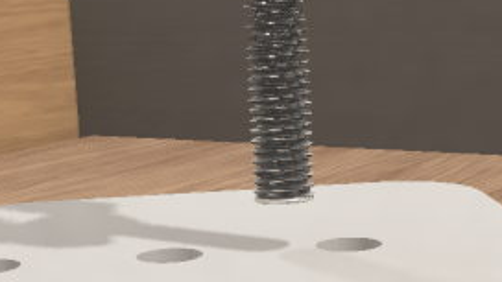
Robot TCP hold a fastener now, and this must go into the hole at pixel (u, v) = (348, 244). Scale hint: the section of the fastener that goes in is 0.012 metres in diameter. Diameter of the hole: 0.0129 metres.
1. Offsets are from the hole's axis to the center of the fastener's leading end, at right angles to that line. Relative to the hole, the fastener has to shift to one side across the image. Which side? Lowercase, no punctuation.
right
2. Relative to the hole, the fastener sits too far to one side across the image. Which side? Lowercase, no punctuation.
left
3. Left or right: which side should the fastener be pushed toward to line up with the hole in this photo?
right
